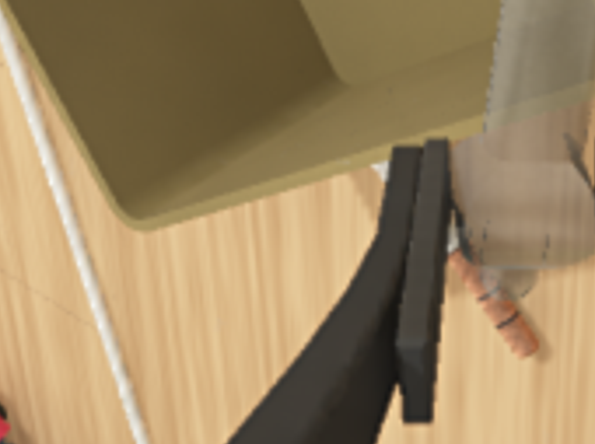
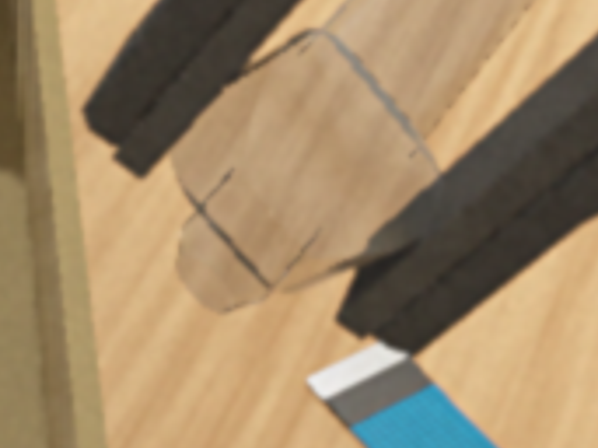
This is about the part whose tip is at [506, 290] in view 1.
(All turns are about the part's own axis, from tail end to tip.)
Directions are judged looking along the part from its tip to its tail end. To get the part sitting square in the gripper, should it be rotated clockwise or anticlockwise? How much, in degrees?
Anticlockwise, 9°
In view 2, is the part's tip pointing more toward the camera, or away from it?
Toward
